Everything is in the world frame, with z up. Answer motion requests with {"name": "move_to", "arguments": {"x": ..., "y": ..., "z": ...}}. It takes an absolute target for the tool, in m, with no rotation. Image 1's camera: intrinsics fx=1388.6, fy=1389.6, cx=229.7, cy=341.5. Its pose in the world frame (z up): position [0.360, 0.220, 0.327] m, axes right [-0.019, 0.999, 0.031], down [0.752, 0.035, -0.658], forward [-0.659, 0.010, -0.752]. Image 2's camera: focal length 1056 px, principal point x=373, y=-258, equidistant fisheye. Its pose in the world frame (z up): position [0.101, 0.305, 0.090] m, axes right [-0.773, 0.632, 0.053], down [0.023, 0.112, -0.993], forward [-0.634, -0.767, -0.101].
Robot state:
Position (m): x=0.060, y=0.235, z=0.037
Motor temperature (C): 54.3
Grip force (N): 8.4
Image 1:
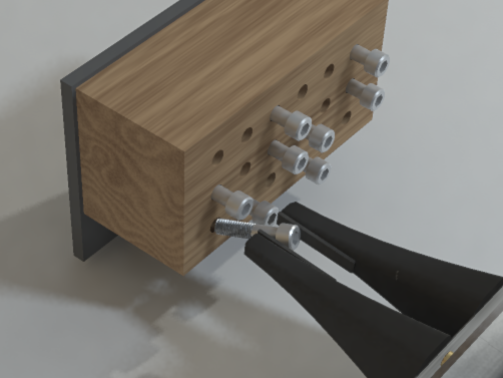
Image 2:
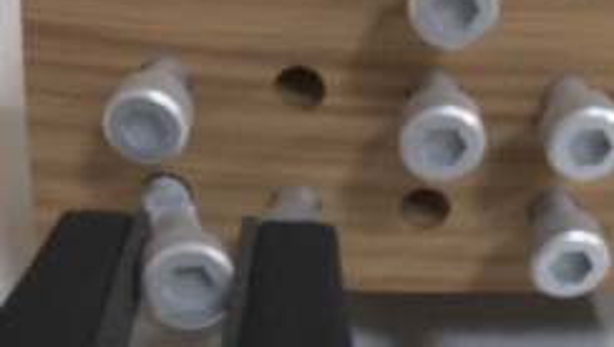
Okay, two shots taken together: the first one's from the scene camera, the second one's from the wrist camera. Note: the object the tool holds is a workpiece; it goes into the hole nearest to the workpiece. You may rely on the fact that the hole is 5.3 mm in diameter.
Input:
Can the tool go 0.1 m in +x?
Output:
{"name": "move_to", "arguments": {"x": 0.160, "y": 0.235, "z": 0.037}}
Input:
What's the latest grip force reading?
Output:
8.4 N
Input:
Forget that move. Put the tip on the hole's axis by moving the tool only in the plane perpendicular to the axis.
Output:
{"name": "move_to", "arguments": {"x": 0.060, "y": 0.235, "z": 0.037}}
